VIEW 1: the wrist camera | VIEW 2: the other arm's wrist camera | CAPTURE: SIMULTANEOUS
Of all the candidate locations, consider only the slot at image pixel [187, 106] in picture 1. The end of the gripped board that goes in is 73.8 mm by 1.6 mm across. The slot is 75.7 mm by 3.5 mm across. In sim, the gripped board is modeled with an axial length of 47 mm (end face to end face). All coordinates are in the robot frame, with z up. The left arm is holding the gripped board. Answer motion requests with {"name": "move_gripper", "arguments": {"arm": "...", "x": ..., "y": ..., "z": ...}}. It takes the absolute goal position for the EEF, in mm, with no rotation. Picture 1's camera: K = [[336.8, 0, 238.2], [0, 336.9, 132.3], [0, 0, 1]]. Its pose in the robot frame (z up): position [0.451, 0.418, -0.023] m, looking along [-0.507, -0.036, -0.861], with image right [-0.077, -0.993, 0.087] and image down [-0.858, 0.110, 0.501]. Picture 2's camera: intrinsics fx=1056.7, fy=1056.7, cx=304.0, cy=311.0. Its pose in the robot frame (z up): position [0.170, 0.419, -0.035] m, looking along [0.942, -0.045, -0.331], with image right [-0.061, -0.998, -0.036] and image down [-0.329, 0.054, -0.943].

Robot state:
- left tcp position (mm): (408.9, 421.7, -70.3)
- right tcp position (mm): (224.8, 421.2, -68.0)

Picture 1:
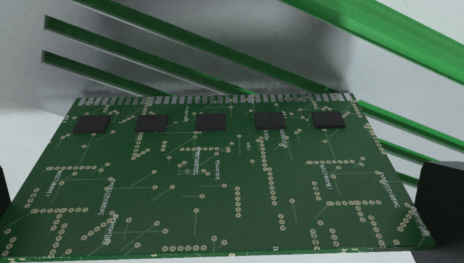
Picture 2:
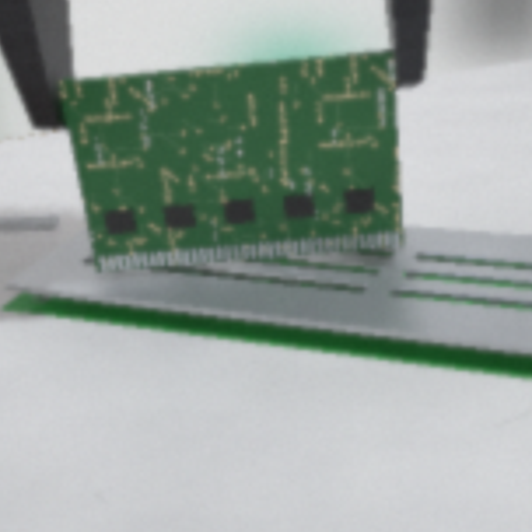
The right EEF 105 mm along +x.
{"name": "move_gripper", "arguments": {"arm": "right", "x": 329.8, "y": 421.2, "z": -68.0}}
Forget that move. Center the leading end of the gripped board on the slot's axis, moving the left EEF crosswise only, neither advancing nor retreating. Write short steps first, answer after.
Now at (408.9, 421.7, -70.3)
Move by (-2.9, 8.3, -1.0)
x: 408.9 - 2.9 = 406.0
y: 421.7 + 8.3 = 430.0
z: -70.3 - 1.0 = -71.3
Final answer: {"name": "move_gripper", "arguments": {"arm": "left", "x": 406.0, "y": 430.0, "z": -71.3}}
